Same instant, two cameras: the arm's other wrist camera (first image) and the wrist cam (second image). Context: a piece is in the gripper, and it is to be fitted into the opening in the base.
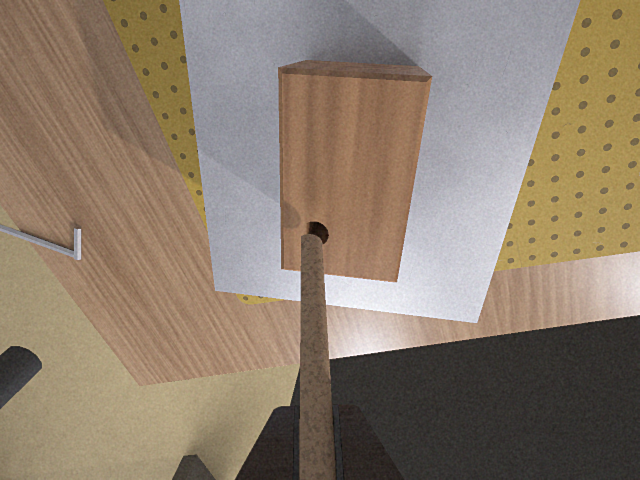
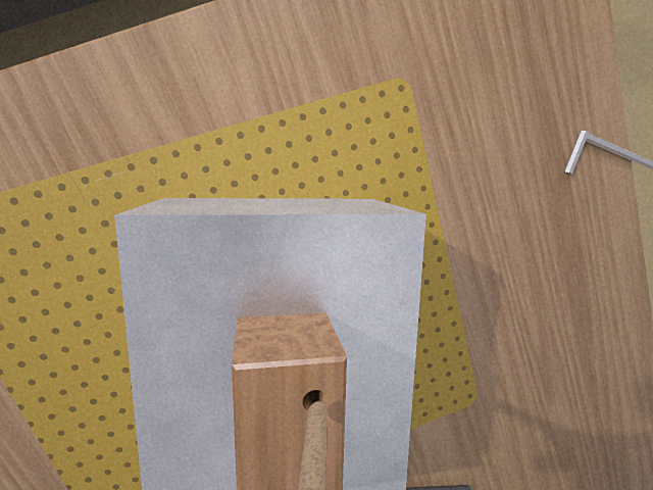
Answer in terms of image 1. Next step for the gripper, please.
Swing the piece's back end 14 degrees left and 9 degrees toward the camera, pivoting on its tip. Move the piece 0.7 mm right. Then slide it straight in.
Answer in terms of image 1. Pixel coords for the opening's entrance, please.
(314,234)
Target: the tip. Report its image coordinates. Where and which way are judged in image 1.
(308,244)
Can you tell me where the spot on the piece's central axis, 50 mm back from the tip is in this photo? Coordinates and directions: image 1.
(311,398)
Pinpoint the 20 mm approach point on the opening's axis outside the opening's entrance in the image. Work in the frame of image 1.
(303,265)
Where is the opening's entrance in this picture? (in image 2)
(315,401)
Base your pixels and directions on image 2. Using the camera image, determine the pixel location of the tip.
(320,413)
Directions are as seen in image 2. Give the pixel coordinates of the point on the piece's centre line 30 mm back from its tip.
(317,461)
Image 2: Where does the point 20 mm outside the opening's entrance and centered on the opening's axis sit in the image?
(324,438)
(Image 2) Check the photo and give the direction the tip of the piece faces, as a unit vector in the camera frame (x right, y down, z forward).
[0.00, 0.00, 1.00]
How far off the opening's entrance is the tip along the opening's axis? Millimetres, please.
7.5 mm
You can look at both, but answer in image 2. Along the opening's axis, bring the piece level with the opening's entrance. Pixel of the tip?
(316,401)
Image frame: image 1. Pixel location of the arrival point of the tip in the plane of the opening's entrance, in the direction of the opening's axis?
(312,233)
